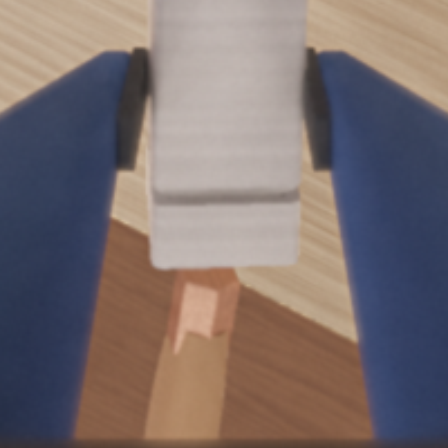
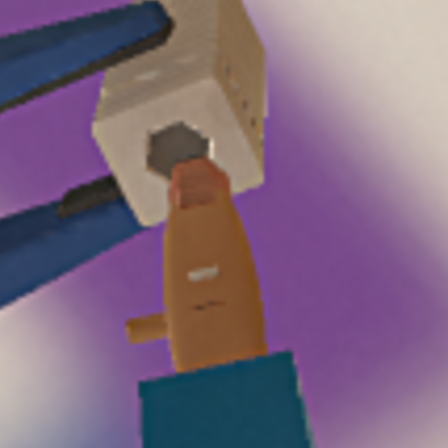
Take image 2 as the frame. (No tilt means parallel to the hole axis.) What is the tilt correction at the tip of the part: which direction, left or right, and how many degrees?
Right, 7°

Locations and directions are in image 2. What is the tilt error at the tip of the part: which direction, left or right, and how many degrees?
Left, 7°

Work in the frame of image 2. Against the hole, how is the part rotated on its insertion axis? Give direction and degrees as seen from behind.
Clockwise 11°

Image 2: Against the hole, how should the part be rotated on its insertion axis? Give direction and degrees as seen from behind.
Anticlockwise 11°

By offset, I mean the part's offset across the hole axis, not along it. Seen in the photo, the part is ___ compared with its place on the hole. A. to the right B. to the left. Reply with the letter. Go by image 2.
A

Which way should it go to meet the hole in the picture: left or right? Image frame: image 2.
Left

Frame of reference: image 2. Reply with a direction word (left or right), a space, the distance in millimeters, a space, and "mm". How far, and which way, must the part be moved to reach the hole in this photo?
left 2 mm

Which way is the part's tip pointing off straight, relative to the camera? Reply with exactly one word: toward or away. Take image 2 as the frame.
toward
